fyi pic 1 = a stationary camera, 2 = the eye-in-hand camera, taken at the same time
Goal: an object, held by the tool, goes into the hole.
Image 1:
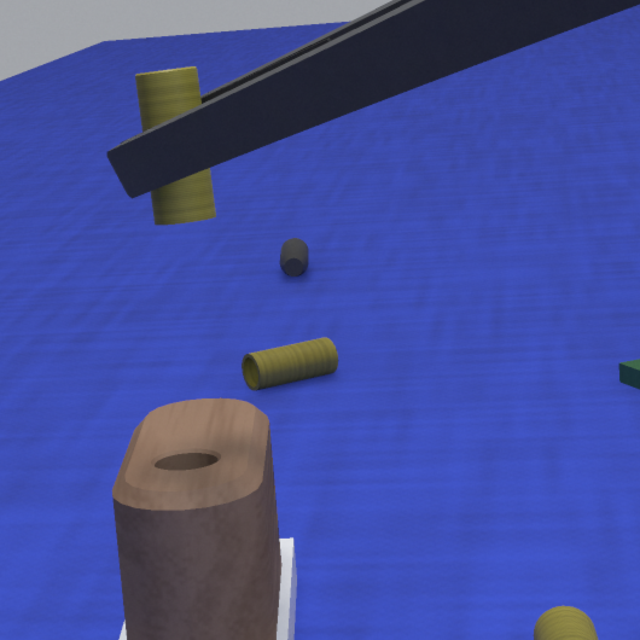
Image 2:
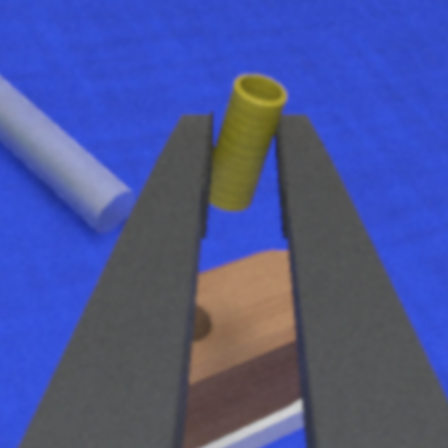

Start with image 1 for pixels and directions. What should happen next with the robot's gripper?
Tilt the object's top 2° right and 5° to the near side, pivoting on its tip. Shift the object 3.0 mm left and 2.6 mm to the far side. Then guide it straight in.
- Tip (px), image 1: (185, 220)
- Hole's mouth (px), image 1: (186, 459)
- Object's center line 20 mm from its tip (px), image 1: (166, 74)
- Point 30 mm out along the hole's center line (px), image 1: (166, 249)
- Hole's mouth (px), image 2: (187, 319)
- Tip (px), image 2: (227, 194)
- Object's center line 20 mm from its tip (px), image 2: (260, 91)
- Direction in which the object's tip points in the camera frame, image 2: [-0.26, 0.87, 0.41]
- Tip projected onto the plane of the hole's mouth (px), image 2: (186, 337)
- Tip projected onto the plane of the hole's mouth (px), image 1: (207, 462)
